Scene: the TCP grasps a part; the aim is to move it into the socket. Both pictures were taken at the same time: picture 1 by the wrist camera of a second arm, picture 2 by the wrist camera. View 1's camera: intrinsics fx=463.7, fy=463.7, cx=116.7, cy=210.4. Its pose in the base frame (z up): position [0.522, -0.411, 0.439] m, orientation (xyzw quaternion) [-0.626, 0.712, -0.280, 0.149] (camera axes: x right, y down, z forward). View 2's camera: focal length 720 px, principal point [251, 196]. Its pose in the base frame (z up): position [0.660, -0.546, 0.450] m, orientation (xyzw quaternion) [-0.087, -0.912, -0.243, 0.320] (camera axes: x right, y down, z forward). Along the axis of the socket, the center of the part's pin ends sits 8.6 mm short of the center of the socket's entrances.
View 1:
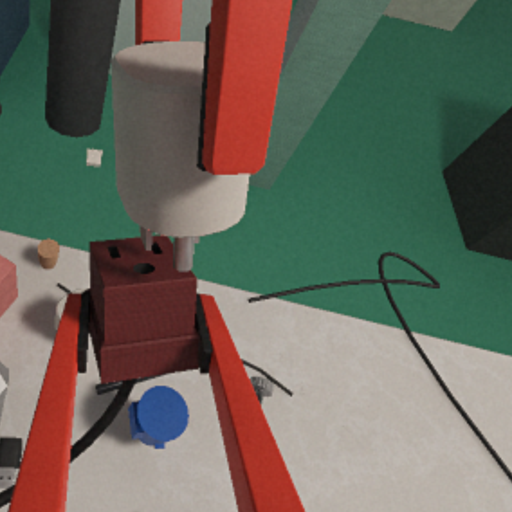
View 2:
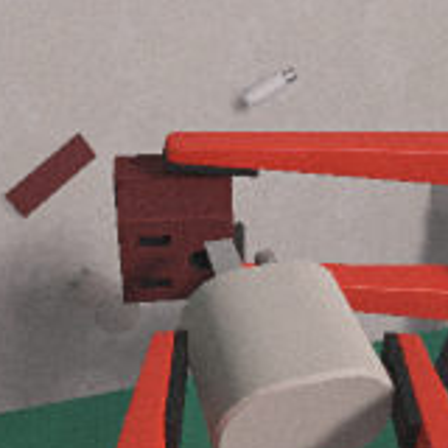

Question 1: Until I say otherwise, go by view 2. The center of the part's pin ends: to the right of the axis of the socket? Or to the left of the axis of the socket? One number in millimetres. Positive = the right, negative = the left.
14.6
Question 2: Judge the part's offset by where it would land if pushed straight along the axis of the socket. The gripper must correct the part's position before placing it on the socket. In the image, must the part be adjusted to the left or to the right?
To the left
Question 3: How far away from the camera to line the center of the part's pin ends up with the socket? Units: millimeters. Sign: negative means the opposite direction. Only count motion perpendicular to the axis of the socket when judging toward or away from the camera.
4.7
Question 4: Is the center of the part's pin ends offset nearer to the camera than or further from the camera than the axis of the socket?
Nearer
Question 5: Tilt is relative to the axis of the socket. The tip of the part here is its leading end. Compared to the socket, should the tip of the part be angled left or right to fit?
Right.
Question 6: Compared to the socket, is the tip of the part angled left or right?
Left.
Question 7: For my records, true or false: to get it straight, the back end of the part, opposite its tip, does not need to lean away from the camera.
True
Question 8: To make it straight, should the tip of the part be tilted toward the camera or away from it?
The tip should be tilted 5° away from the camera.
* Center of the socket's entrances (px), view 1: [139, 258]
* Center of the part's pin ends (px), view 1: [175, 252]
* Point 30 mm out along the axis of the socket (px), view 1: [140, 157]
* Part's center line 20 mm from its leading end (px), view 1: [177, 183]
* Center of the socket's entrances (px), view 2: [177, 261]
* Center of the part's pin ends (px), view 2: [238, 260]
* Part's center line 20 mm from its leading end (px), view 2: [263, 320]
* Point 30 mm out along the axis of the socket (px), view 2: [181, 347]
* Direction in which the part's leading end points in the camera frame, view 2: [-0.27, -0.56, 0.78]
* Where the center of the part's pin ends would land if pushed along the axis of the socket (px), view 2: [235, 239]
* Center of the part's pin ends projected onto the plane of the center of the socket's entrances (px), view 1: [173, 281]
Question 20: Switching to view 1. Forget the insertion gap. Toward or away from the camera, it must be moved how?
Away from the camera
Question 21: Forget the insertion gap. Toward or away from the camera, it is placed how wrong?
Too much toward the camera
